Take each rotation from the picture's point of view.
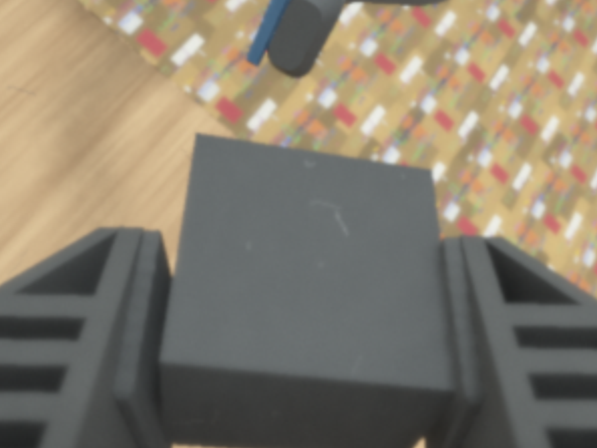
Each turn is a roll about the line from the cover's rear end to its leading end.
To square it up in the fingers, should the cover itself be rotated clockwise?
No
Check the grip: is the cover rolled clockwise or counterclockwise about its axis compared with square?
Clockwise
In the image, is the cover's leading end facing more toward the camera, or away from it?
Away
